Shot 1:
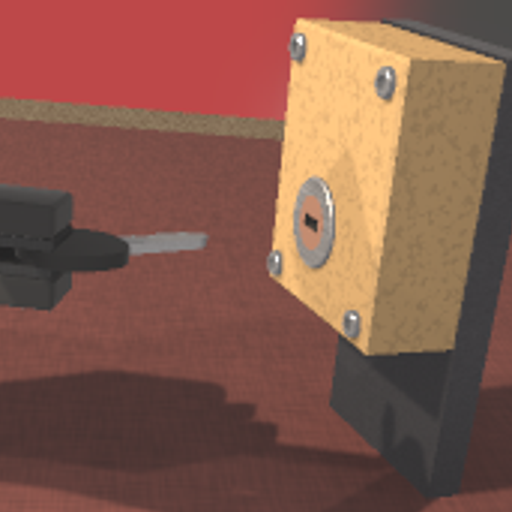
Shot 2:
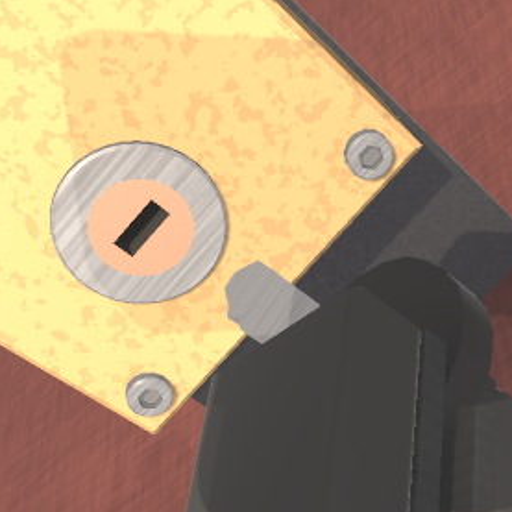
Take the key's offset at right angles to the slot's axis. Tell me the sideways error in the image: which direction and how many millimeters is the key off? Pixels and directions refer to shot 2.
Right, 7.9 mm

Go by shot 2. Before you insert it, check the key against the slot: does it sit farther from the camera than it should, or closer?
Closer

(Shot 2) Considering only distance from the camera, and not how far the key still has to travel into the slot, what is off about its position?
It is too close to the camera

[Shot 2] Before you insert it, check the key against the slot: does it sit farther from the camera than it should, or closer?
Closer

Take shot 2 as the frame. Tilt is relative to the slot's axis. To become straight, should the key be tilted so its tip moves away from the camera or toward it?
It should be tilted so its tip moves toward the camera.

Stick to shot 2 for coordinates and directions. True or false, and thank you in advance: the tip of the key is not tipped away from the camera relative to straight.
False

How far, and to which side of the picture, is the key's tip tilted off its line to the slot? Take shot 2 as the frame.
10° to the left

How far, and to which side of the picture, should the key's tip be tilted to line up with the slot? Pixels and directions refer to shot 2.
10° to the right

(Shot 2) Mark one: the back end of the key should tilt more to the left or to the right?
left
